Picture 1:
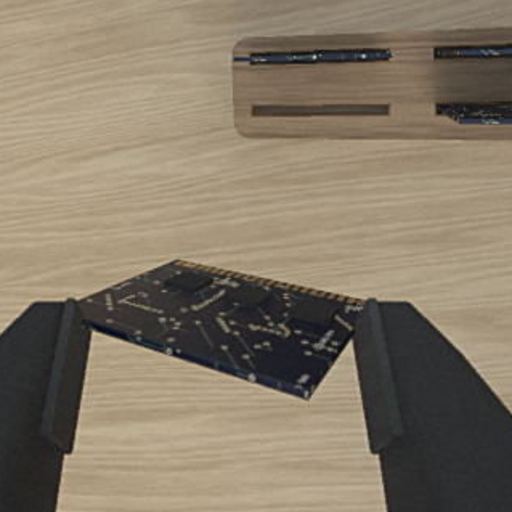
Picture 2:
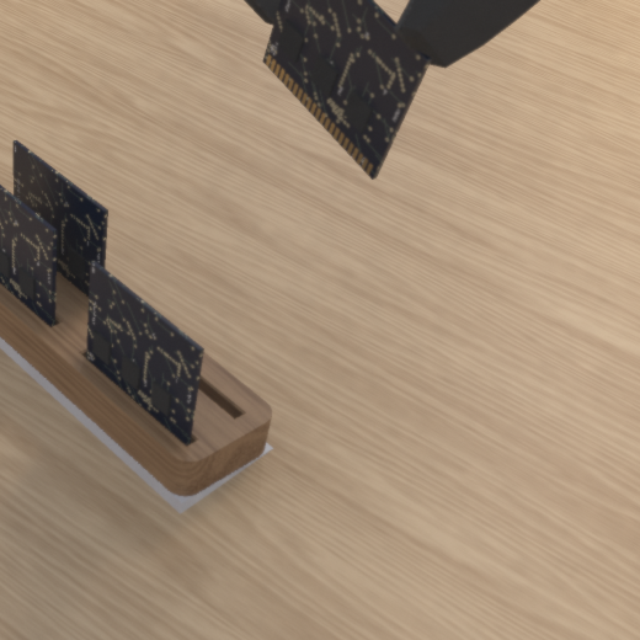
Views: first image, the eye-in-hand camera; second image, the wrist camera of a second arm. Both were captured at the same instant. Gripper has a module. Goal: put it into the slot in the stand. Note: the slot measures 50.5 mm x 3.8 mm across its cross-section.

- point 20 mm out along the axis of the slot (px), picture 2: (191,320)

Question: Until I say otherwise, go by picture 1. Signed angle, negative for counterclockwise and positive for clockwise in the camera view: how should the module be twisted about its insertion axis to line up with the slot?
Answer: -3°

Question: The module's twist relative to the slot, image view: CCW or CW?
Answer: CW

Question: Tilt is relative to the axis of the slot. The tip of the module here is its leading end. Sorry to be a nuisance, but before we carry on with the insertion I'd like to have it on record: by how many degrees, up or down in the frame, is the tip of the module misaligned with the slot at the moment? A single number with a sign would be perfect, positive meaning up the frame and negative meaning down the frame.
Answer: -7°

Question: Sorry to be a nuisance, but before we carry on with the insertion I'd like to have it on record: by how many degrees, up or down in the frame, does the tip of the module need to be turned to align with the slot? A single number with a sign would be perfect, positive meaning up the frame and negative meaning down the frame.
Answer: +7°

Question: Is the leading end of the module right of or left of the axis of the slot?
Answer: left

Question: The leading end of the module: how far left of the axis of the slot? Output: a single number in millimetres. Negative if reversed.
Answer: +7.1
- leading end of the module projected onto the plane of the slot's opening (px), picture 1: (298,191)
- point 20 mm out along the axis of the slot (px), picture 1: (314,116)
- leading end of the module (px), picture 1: (265,281)

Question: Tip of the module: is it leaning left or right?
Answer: Right.
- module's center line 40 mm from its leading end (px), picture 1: (167,346)
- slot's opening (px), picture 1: (318,109)

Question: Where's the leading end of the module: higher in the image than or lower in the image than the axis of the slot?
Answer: lower

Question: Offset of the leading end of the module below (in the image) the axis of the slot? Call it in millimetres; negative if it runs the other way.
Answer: +31.3
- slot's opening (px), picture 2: (185,370)
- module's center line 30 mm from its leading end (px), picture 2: (351,31)
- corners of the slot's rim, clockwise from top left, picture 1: (251,105), (388,104), (388,114), (251,115)
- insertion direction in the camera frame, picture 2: [-0.12, 0.68, 0.72]
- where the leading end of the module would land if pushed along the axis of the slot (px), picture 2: (271,347)
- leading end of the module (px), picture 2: (318,118)
